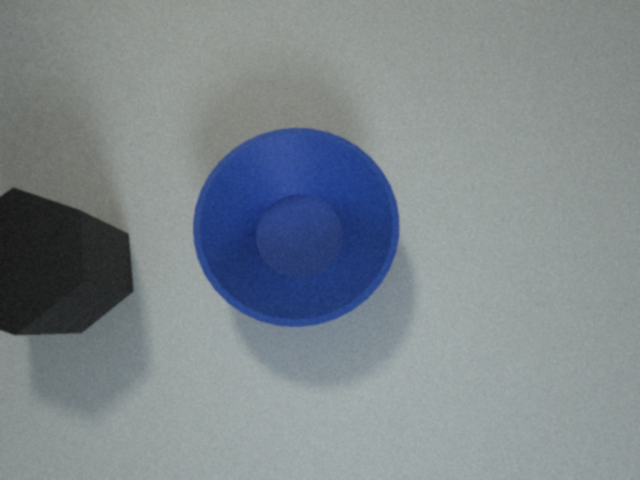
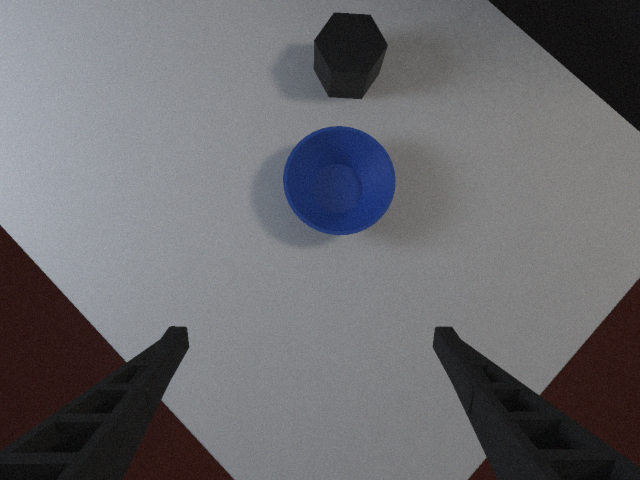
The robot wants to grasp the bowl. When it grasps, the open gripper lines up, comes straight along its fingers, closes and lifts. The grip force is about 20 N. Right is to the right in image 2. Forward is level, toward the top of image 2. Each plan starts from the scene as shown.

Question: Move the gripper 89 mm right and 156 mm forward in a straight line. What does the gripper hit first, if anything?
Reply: Nothing

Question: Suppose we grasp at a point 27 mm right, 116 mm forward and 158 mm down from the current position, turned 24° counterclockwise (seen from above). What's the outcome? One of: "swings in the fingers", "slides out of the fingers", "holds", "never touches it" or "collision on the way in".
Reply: holds

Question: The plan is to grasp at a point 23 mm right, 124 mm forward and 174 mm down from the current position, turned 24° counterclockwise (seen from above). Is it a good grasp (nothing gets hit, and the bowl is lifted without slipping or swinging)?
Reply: Yes

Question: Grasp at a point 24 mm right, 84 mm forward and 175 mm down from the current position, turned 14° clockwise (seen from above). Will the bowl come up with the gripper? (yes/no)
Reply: no

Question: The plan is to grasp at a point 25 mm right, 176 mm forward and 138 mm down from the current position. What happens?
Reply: The fingers miss it, and close on air.

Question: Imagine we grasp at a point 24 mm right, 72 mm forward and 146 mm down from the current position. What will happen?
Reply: The fingers miss it, and close on air.

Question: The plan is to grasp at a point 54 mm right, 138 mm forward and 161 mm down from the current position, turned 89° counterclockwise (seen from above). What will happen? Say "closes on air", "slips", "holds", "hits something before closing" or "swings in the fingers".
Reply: hits something before closing
